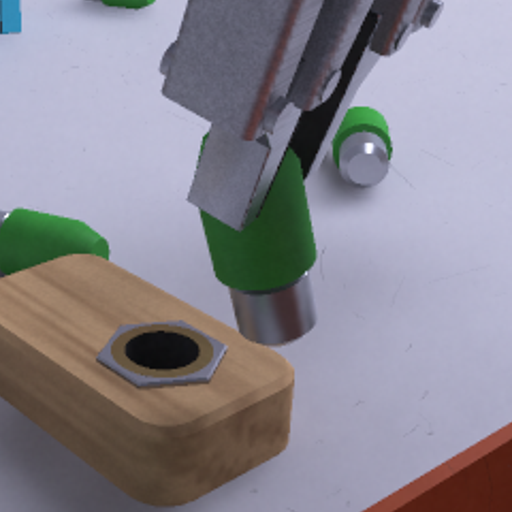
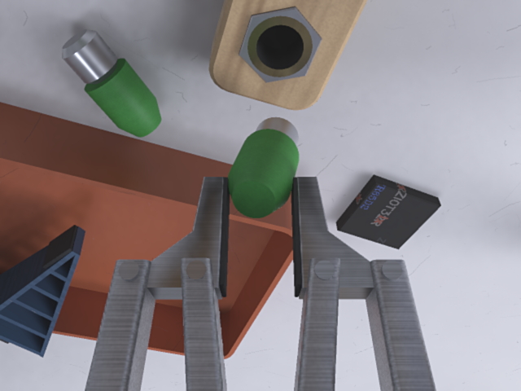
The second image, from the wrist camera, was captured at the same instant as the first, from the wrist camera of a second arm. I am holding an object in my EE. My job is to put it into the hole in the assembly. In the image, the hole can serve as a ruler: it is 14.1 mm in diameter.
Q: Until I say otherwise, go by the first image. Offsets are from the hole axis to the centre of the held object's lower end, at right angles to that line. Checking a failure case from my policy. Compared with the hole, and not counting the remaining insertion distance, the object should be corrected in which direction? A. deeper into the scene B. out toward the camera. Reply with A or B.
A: A
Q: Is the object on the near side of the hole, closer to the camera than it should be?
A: Yes
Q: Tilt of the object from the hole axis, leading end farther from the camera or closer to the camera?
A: Farther
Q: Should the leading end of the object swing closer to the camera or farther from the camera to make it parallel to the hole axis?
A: Closer
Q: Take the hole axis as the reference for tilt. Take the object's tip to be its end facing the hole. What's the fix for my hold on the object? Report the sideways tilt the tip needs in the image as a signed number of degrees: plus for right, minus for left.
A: -14°
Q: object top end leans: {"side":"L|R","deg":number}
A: {"side":"L","deg":14}
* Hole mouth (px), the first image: (162, 350)
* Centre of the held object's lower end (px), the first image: (279, 329)
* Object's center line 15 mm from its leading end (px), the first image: (263, 256)
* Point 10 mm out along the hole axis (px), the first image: (163, 303)
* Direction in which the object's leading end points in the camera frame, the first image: [0.27, 0.82, 0.50]
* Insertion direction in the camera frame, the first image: [0.02, 0.88, 0.47]
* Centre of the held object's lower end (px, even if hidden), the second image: (277, 134)
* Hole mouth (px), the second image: (279, 48)
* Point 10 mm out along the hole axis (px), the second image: (281, 64)
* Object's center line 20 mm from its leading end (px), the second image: (266, 165)
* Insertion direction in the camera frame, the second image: [0.00, -0.69, 0.73]
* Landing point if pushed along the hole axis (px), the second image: (276, 113)
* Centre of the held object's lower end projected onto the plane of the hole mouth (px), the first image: (274, 387)
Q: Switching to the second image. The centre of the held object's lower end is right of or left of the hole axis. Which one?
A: Left
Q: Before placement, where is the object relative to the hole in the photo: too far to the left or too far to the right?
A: It's too far to the left.
